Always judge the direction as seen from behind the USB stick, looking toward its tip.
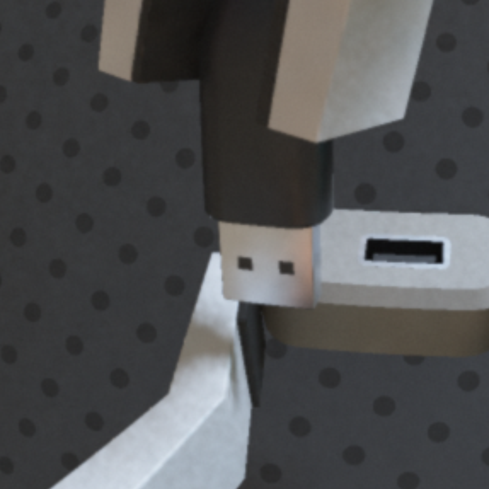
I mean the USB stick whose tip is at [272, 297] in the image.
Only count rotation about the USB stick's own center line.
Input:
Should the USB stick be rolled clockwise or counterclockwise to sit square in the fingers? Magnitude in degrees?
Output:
clockwise, 17.6°

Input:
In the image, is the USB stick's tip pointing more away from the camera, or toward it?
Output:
away
